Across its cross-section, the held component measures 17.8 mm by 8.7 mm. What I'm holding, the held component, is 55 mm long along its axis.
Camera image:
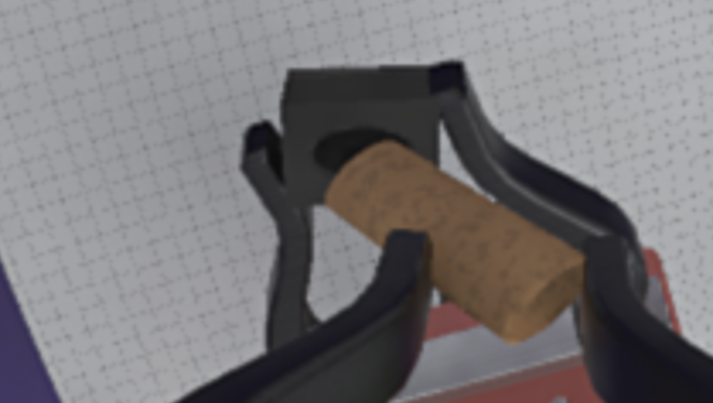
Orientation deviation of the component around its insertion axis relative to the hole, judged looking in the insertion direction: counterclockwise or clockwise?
counterclockwise

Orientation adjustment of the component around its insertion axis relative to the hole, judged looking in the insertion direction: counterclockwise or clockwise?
clockwise

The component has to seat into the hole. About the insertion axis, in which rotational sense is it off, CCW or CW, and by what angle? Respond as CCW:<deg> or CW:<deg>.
CCW:27.7

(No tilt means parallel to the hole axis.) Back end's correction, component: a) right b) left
b

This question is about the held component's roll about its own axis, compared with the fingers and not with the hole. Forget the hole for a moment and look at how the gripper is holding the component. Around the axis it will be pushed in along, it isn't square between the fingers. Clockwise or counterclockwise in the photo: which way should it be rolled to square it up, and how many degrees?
clockwise, 26.8 degrees

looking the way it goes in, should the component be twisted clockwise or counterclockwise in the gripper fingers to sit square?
clockwise

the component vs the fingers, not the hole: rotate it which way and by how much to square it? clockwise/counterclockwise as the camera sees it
clockwise, 26.8°
